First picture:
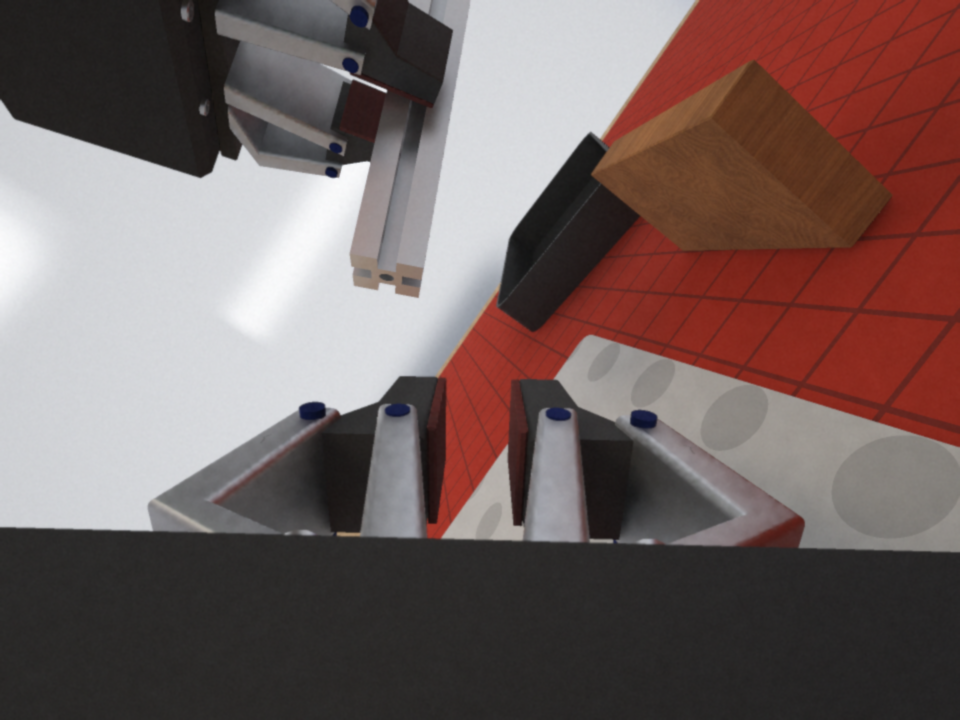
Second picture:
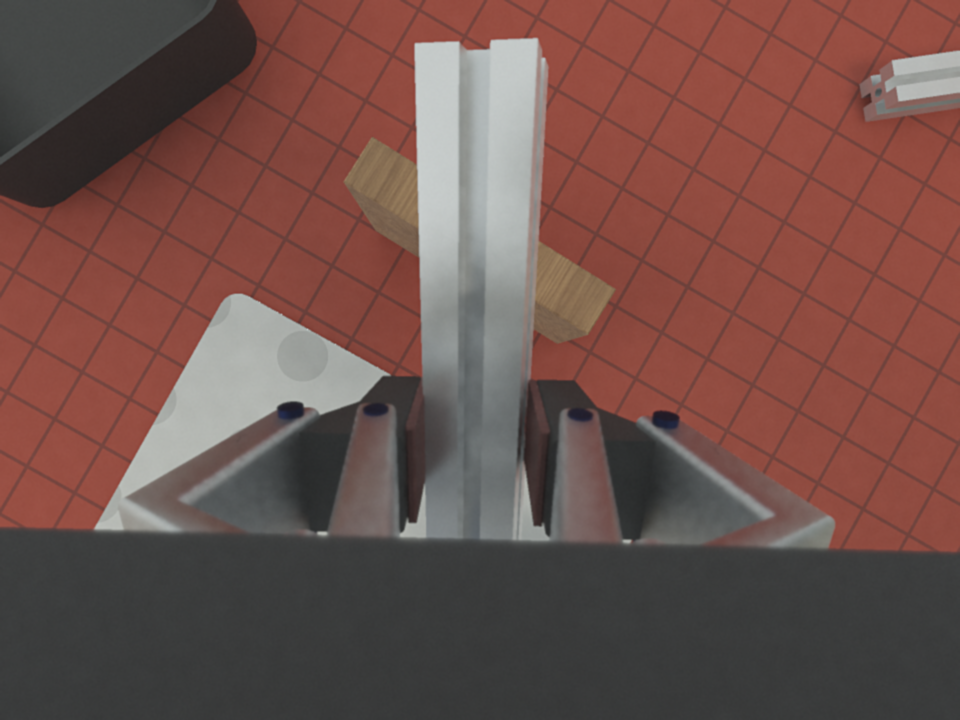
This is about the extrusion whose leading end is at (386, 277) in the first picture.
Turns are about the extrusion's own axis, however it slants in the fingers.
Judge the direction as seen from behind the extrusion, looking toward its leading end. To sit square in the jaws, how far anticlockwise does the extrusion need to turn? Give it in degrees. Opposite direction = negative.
+12
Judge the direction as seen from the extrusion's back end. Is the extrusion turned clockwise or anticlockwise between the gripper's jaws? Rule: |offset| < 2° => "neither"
clockwise
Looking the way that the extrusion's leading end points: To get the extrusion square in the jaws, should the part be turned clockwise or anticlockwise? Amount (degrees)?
12° anticlockwise
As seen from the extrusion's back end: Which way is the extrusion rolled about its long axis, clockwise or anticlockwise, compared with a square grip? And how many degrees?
12° clockwise
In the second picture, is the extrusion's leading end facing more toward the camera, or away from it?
away
